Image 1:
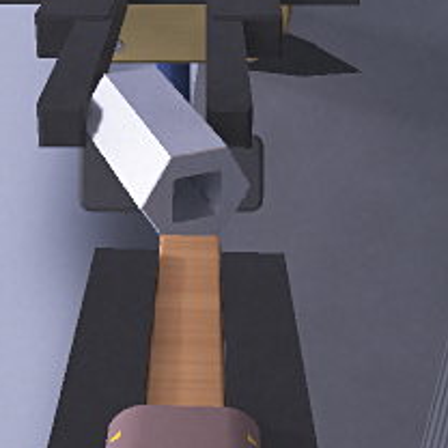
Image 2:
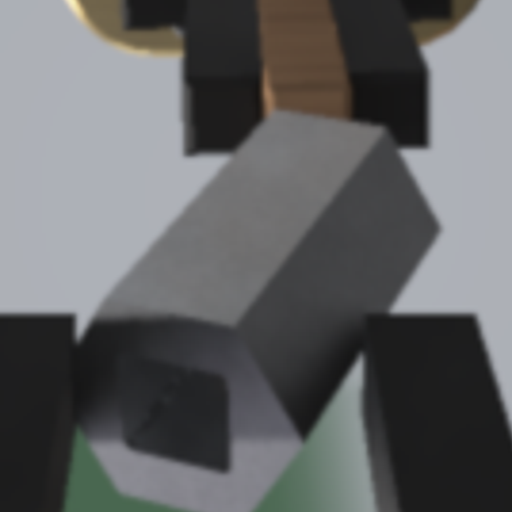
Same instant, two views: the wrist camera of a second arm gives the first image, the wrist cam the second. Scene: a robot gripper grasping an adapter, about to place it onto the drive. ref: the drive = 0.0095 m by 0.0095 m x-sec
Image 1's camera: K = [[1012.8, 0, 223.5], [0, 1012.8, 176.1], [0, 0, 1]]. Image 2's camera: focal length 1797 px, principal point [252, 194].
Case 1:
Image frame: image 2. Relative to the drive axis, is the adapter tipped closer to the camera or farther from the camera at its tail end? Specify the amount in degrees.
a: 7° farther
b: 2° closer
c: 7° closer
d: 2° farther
a

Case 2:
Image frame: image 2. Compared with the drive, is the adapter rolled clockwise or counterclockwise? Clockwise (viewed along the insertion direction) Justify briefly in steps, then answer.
Across its leading end, its midline runs from [231, 188] to [436, 226]
Matched to the drive, that would run from [231, 192] to [436, 223]
So it's rolled about 2° clockwise
Answer: clockwise

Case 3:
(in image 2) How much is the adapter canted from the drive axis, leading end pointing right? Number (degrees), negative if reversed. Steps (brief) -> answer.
Leading end at [331, 207]
30 mm back along its center line: [204, 374]
If it were straight, that would be at [352, 328]
The difference has a component of 156.0 px left
At about 12.09 px/mm, that's 156.0 / 12.09 = 12.9 mm
Its tail end leans asin(12.9 / 30) = 25° that way, so its leading end points right
Answer: 25
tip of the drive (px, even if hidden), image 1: [189, 260]
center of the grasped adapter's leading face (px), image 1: [197, 197]
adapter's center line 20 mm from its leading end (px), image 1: [157, 146]
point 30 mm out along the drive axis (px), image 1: [191, 192]
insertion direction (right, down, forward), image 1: [0.02, 0.35, -0.93]
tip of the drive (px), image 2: [308, 126]
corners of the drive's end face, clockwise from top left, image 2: [272, 92], [344, 90], [345, 159], [273, 161]
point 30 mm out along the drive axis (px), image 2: [322, 215]
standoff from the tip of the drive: 27.0 mm
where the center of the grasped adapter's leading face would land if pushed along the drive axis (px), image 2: [318, 127]
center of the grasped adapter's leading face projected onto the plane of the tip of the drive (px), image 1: [196, 259]
